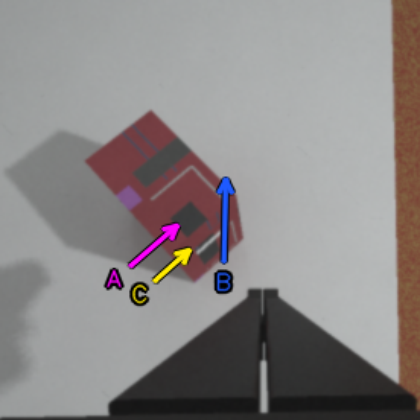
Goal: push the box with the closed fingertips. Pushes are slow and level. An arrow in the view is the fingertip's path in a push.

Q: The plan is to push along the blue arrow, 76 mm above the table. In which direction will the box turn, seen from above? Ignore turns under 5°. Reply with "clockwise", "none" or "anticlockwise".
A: anticlockwise
